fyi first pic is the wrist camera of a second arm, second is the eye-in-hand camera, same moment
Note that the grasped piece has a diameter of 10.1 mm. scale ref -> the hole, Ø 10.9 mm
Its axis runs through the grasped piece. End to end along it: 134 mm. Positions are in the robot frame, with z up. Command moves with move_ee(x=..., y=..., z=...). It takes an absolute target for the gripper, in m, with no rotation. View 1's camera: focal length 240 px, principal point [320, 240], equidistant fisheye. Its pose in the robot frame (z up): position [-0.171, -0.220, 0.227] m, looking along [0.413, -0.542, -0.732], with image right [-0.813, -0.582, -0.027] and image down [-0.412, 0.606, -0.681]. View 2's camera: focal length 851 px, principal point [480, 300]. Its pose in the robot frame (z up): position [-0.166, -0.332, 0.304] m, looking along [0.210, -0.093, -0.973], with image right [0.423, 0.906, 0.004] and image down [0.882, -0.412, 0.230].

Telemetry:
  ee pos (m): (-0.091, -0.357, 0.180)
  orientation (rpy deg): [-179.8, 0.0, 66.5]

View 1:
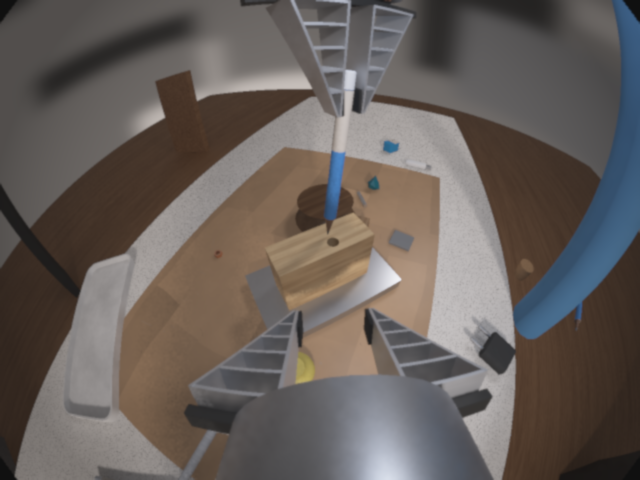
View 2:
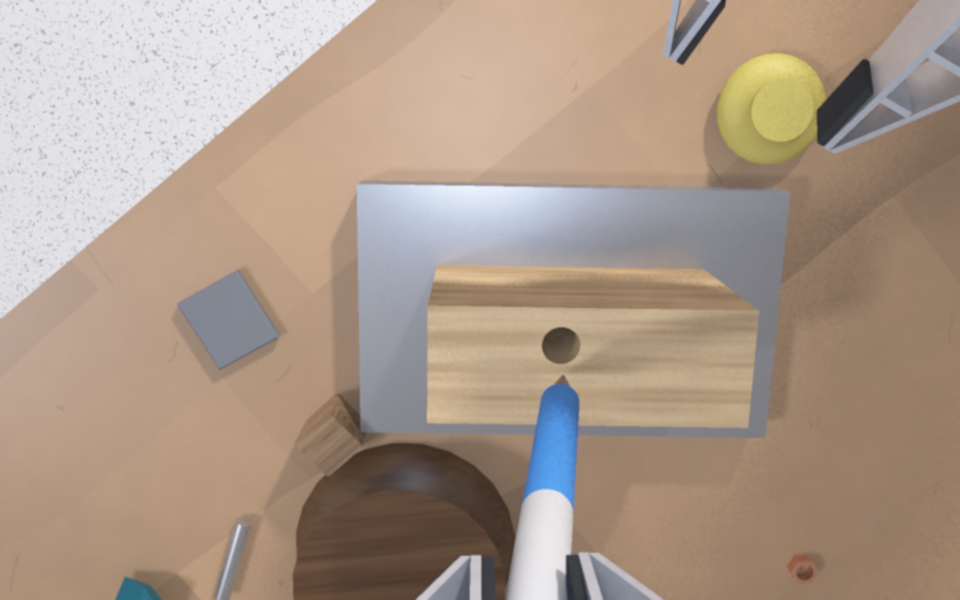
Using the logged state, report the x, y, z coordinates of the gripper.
(-0.091, -0.357, 0.180)

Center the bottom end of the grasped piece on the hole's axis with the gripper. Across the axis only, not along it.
move_ee(x=-0.099, y=-0.354, z=0.180)

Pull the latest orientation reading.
[-179.8, 0.0, 66.5]
